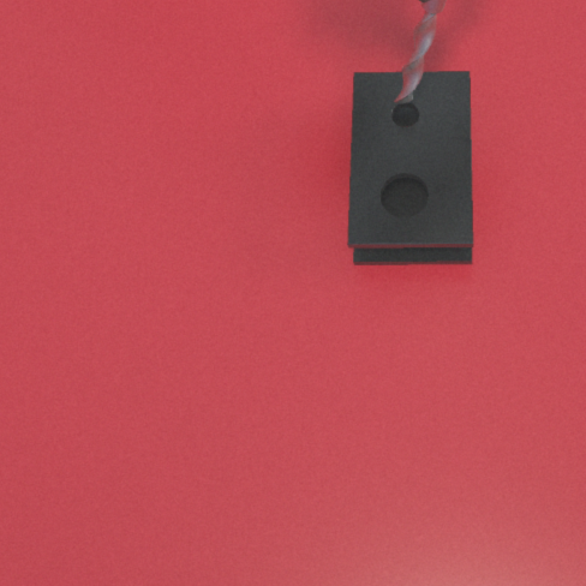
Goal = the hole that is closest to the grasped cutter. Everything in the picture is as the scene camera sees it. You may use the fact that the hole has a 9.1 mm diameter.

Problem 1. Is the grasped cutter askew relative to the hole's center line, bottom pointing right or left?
Left
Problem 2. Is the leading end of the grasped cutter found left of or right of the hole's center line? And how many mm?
0.0 mm
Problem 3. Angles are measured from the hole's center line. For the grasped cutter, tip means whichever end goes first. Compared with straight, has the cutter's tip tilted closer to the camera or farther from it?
Closer to the camera.
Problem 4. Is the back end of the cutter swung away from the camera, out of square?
Yes
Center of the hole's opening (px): (405, 114)
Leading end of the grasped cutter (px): (403, 99)
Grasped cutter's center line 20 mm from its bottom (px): (416, 56)
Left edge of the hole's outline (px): (391, 115)
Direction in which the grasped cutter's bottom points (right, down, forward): [-0.21, 0.60, 0.77]
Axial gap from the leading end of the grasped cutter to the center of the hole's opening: 10.5 mm
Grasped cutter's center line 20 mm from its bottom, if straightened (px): (400, 68)
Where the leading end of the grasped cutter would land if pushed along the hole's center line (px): (405, 114)
